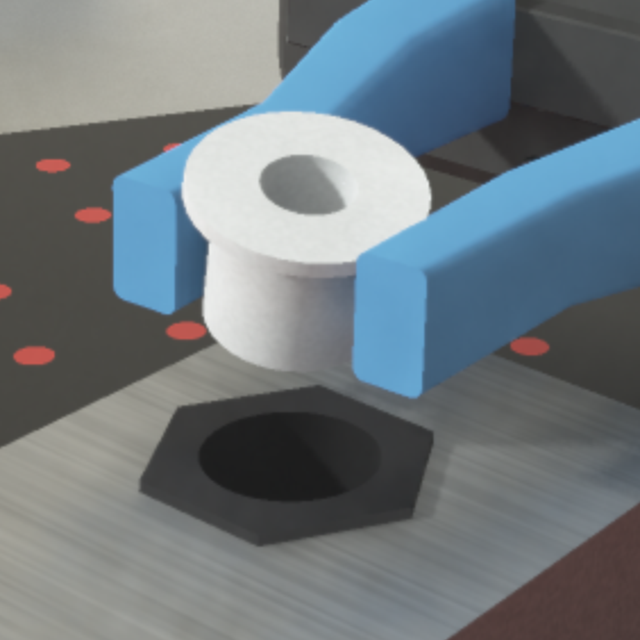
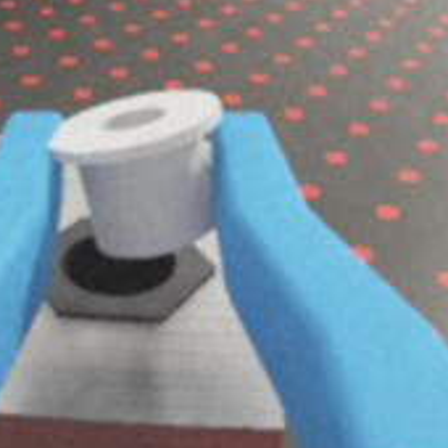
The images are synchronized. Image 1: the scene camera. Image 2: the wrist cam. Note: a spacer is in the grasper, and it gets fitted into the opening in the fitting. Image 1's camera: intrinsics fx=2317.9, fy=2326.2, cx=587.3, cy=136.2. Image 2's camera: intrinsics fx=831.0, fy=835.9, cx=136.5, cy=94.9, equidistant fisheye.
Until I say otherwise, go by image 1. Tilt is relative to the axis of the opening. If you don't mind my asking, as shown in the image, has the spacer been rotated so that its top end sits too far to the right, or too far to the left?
Its top end sits 4.9° too far to the right.

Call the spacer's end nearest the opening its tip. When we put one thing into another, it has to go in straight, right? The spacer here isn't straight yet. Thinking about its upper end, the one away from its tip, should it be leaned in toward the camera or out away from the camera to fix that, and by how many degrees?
Out away from the camera, 14.7 degrees.

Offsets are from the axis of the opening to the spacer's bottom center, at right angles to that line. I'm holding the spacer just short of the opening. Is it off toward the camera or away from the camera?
It's off away from the camera.

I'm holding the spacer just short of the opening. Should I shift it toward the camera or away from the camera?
I should shift it toward the camera.
